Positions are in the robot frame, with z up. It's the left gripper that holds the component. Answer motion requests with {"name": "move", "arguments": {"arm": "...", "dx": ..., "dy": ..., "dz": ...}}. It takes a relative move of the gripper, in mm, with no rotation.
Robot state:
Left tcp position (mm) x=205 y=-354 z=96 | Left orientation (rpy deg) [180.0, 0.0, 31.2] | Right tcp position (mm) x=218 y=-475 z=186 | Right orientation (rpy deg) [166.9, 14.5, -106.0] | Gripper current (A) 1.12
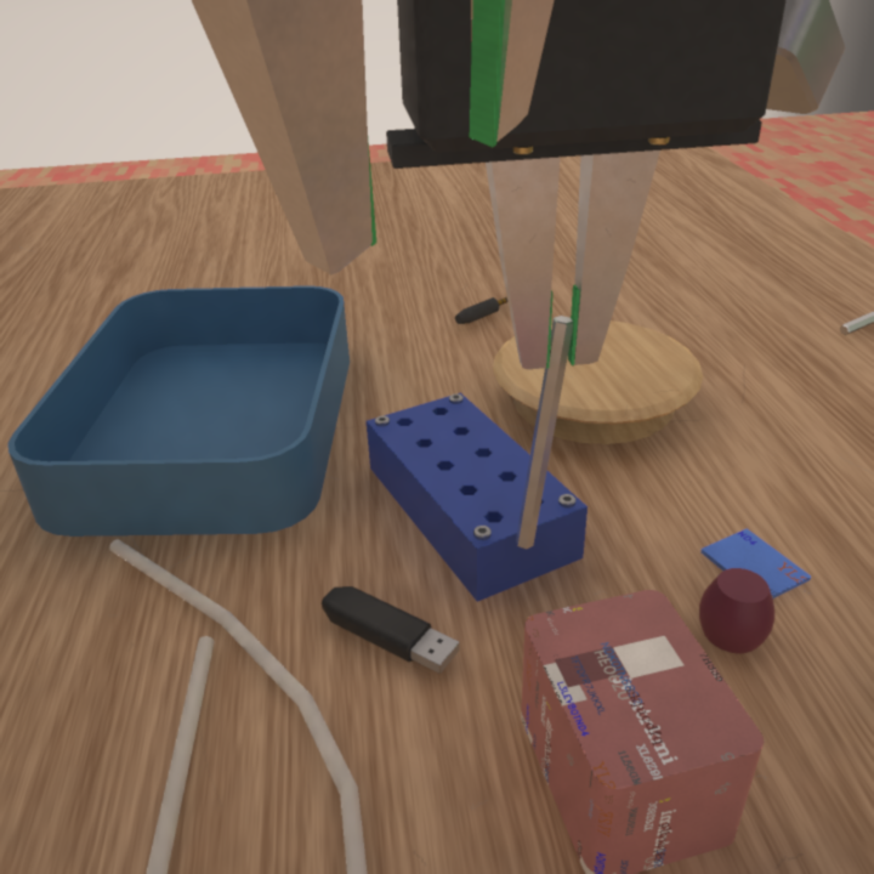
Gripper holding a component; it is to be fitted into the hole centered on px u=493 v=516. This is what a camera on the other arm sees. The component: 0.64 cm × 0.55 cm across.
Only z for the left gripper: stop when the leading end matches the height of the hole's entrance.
{"name": "move", "arguments": {"arm": "left", "dx": 0, "dy": 0, "dz": -1}}
